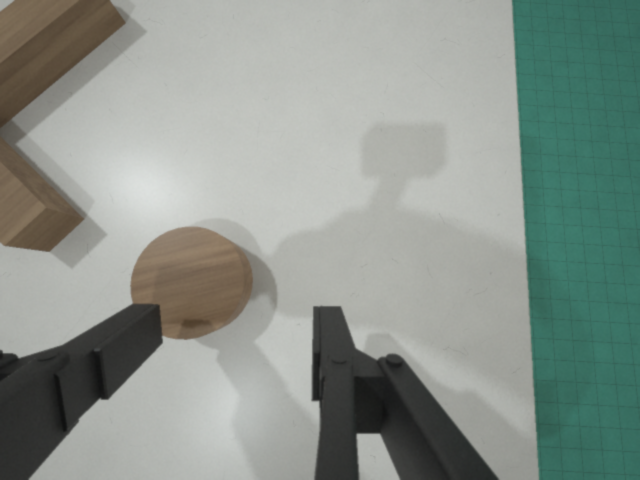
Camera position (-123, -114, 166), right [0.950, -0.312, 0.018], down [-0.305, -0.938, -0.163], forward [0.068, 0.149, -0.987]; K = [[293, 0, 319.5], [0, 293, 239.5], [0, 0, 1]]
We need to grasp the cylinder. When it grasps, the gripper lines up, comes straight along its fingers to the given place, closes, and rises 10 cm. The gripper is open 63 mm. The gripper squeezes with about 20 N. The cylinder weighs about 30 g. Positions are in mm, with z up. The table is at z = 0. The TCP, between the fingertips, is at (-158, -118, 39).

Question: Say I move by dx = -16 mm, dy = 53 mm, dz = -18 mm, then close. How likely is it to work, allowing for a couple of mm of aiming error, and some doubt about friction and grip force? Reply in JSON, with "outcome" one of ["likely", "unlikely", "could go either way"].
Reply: {"outcome": "unlikely"}
